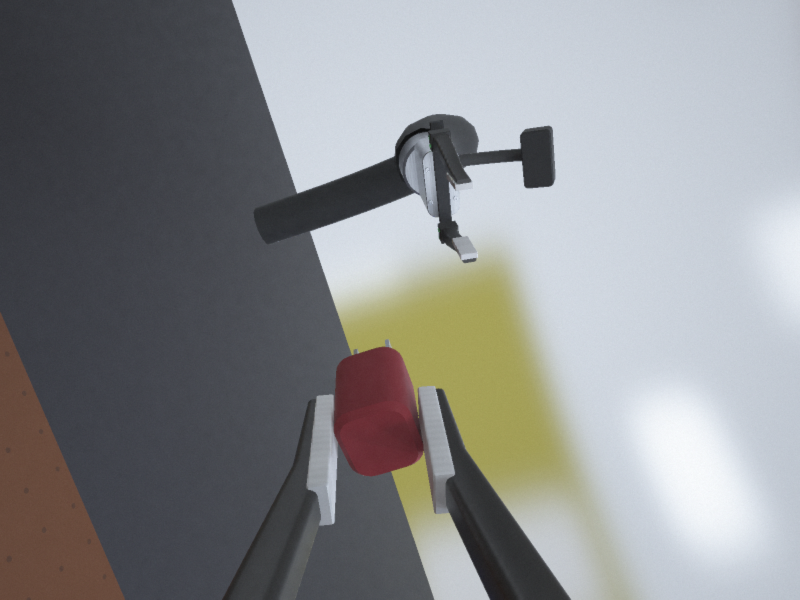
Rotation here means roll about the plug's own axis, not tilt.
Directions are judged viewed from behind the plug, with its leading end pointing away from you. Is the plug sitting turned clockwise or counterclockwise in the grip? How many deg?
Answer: 15° counterclockwise
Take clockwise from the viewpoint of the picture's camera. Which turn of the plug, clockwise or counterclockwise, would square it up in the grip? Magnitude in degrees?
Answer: 15° clockwise
